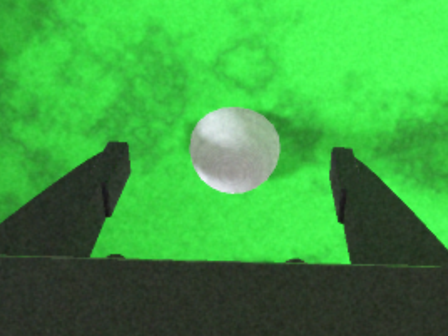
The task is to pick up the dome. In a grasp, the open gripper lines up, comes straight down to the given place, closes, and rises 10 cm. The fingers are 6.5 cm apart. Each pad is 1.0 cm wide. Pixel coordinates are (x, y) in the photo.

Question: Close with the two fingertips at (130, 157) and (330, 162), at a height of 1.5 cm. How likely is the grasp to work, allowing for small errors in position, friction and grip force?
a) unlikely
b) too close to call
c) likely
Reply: a
